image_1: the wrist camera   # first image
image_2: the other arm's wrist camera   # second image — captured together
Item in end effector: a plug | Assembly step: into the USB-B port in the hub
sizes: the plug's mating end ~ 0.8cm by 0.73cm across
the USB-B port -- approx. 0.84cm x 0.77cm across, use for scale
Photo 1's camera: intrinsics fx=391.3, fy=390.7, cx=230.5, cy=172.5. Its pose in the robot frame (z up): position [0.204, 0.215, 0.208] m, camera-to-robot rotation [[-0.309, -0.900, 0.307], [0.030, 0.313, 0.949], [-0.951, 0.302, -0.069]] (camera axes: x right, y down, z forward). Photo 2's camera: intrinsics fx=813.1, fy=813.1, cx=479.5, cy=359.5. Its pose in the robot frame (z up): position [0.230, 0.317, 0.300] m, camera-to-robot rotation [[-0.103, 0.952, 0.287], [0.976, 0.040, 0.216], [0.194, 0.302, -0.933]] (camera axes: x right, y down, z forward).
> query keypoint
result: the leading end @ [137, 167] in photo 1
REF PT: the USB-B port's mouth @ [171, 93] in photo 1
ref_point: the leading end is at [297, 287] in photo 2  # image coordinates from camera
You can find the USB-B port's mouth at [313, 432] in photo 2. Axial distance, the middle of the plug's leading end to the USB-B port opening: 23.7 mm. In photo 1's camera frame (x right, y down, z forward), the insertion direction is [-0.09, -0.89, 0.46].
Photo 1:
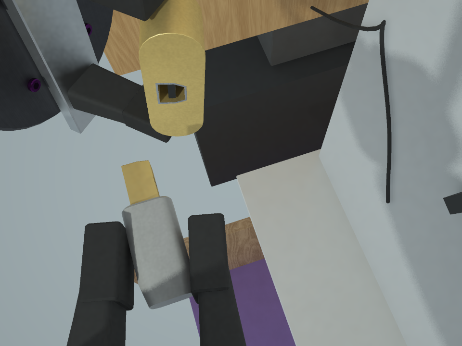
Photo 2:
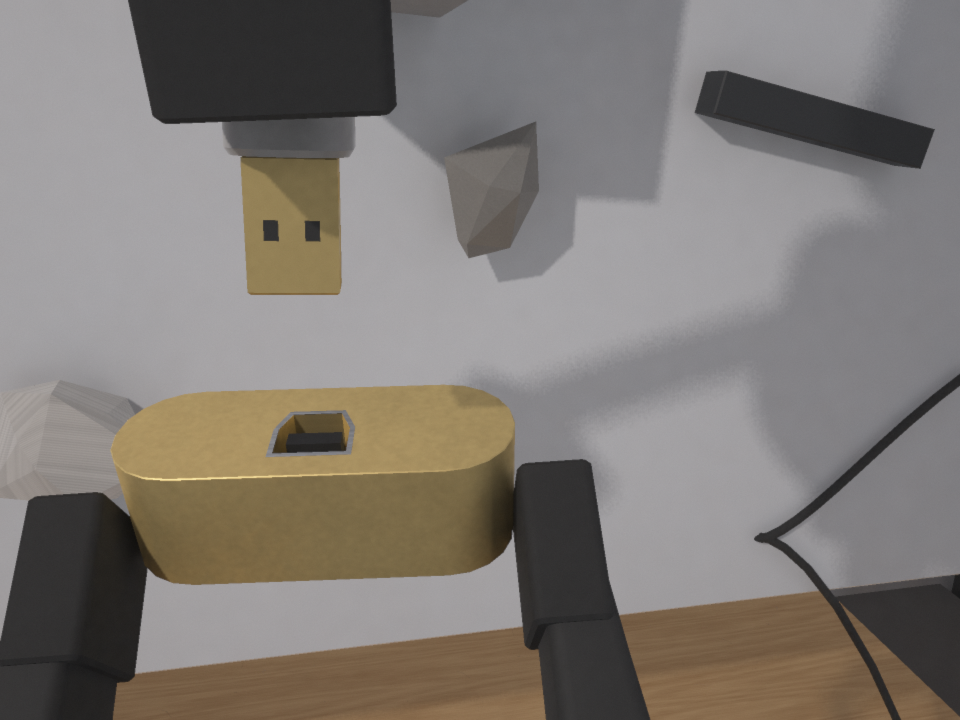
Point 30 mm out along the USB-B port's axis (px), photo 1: [173, 182]
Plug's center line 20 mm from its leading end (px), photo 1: [155, 235]
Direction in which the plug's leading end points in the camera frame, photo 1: [-0.32, -0.87, 0.37]
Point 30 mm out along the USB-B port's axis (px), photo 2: [279, 186]
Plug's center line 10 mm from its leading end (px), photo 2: [293, 176]
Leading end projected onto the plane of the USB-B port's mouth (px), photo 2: [325, 486]
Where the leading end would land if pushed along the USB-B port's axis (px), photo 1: [139, 99]
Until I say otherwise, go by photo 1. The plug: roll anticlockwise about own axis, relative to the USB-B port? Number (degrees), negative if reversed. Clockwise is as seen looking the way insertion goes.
5
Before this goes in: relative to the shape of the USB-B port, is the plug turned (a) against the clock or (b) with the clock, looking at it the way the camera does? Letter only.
a
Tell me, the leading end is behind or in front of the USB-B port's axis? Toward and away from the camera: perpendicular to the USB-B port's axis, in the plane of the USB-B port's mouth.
Behind
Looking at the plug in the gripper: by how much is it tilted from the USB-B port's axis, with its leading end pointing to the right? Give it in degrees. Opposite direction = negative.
-14
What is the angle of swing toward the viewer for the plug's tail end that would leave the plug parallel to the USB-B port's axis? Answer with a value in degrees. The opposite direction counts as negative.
2
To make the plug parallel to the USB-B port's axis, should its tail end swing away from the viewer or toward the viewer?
Toward
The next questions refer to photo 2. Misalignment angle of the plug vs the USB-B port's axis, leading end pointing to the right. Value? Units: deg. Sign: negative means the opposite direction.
-6
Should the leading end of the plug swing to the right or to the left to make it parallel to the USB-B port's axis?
Right
